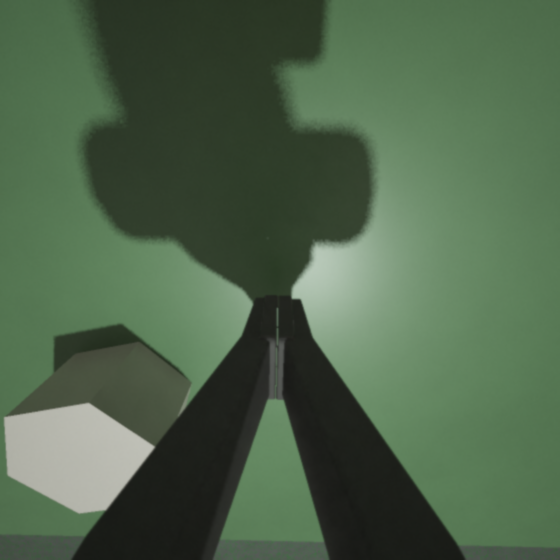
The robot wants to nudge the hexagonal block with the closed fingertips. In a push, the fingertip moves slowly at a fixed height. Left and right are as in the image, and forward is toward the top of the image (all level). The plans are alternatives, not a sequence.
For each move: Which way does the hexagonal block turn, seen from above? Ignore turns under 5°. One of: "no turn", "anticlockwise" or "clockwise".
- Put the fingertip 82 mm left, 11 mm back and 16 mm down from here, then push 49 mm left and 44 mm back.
anticlockwise
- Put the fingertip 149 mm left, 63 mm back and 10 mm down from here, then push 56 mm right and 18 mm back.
anticlockwise
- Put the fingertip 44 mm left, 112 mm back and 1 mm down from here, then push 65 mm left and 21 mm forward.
clockwise
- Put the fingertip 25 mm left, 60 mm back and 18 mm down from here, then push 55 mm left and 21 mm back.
clockwise
